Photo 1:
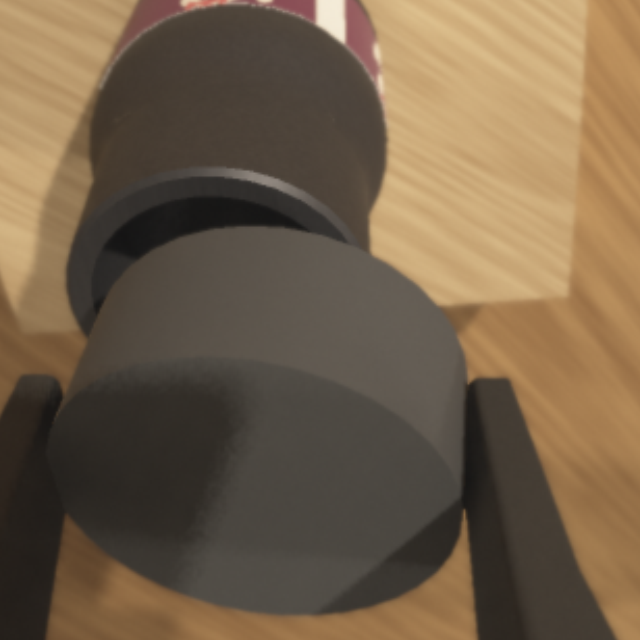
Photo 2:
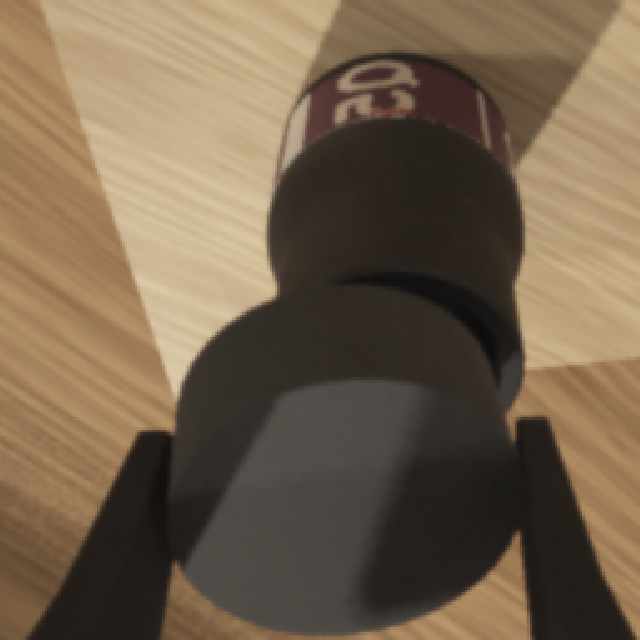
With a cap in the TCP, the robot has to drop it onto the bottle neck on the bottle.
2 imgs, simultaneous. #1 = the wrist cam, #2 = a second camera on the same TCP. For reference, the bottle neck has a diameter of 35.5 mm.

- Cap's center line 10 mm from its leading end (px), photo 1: [263, 446]
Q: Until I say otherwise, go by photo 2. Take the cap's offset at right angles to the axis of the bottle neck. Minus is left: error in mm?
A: -7.4 mm
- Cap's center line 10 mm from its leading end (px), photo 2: [345, 470]
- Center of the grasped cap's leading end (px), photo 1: [278, 375]
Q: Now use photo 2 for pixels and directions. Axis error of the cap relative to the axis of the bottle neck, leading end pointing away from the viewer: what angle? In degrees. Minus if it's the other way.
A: +2
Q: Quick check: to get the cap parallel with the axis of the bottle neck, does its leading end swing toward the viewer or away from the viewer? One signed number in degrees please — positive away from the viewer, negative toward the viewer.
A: -2
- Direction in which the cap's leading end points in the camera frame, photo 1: [0.11, -0.65, 0.75]
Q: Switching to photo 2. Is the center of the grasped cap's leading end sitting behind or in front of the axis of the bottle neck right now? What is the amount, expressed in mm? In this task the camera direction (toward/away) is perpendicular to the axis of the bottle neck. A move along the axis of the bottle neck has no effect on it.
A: 1.5 mm in front
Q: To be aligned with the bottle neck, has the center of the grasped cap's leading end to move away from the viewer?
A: Yes
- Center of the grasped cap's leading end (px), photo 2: [338, 413]
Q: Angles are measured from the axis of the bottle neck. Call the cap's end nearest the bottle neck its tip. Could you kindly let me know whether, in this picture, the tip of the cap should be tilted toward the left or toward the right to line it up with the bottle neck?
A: The tip should be tilted toward the right.
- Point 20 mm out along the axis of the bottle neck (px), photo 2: [396, 484]
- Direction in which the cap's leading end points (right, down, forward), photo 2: [-0.14, -0.52, 0.84]
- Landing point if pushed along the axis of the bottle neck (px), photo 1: [281, 316]
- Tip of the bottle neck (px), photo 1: [217, 302]
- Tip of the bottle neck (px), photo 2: [396, 373]
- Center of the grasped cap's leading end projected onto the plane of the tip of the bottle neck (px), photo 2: [341, 363]
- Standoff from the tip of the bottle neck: 9.7 mm
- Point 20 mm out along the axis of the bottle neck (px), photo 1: [201, 433]
